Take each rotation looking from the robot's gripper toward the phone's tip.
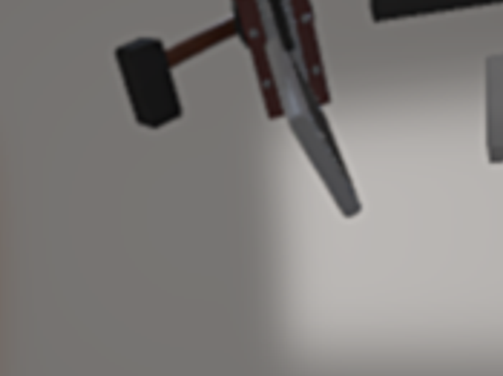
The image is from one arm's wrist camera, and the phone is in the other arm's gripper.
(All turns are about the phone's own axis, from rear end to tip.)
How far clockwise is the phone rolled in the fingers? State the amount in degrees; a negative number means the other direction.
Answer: 15
